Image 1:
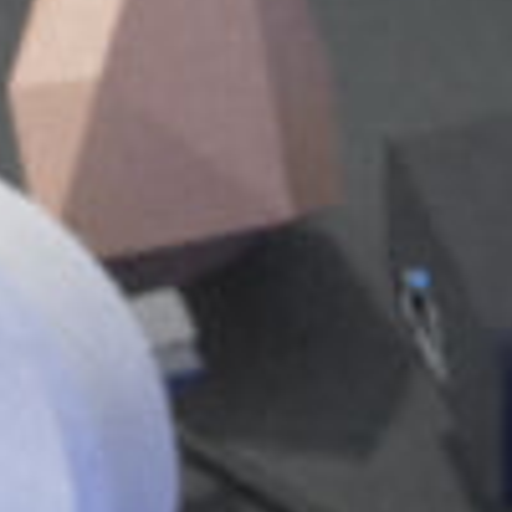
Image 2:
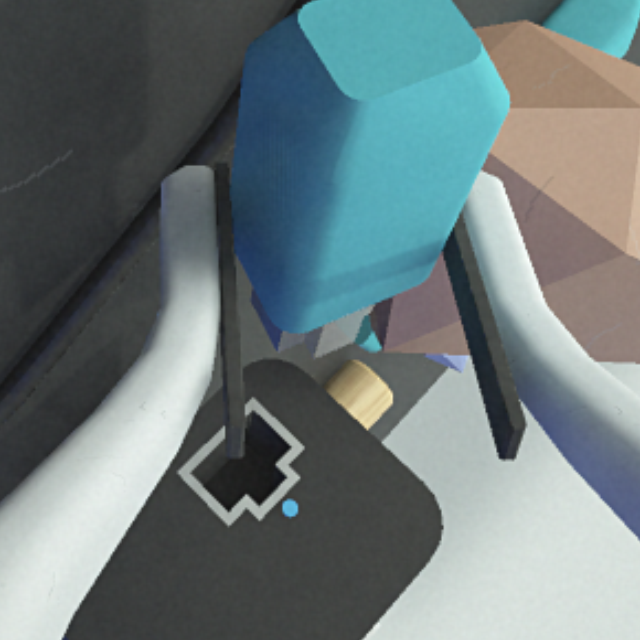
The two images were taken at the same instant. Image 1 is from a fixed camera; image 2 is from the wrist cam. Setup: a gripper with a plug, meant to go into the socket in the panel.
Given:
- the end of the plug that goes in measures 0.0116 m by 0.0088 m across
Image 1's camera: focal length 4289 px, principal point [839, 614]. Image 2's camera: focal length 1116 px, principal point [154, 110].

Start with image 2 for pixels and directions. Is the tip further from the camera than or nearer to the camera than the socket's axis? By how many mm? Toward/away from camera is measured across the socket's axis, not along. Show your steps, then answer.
Image 2: tip at [310, 307], socket at [241, 460]
Image 1: tip at [188, 336], socket at [423, 324]
Let g be the gap along the axis, d the offset away from image 2's camera, and s the offset to the right in image 2
s ≈ 3.4 mm
In image 2 it looks 17.6 mm out along the axis: 0.28 g + 0.96 d - 0.04 s = 17.6
In image 1 it looks 30.5 mm out along the axis: 0.98 g + 0.2 d - 0.07 s = 30.5
Solving: g = 29.3 mm, d = 9.9 mm
Answer: 9.9 mm further
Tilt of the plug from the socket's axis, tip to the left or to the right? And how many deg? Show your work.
Tip at [310, 307]
50 mm back along its center line: [387, 36]
If it were straight, that would be at [387, 36]
The difference has a component of 0.0 px to the left
At about 13.78 px/mm, that's 0.0 / 13.78 = 0.0 mm
Its tail end leans asin(0.0 / 50) = 0° that way
Answer: 0°
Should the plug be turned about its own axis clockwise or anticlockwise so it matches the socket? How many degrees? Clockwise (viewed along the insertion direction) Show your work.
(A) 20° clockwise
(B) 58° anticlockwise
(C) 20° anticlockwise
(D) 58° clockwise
Across its tip, its midline runs from [263, 327] to [355, 288]
Matched to the socket, that would run from [274, 342] to [344, 274]
So it's rolled about 20° clockwise
Answer: C
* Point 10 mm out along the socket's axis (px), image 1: [352, 343]
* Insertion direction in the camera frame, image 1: [0.92, -0.27, 0.29]
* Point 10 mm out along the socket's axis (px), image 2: [246, 436]
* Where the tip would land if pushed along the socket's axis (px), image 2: [284, 395]
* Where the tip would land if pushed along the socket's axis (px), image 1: [398, 280]
